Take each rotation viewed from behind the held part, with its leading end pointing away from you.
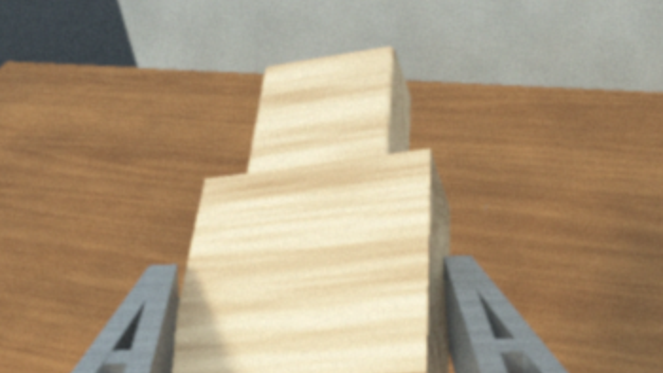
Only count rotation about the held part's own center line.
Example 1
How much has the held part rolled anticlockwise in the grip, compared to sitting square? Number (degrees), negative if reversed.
16

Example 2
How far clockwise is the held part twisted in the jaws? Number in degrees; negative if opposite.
-16
